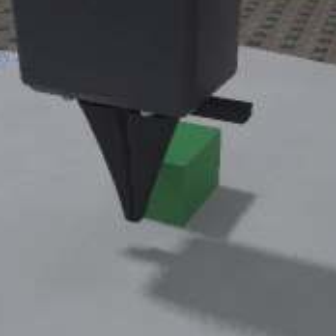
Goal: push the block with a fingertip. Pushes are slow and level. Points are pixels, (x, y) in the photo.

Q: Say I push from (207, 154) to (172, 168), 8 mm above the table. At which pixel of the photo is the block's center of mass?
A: (178, 171)

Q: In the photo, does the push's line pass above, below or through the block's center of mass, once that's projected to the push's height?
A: Above it

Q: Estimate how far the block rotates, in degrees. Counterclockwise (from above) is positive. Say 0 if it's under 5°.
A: 10
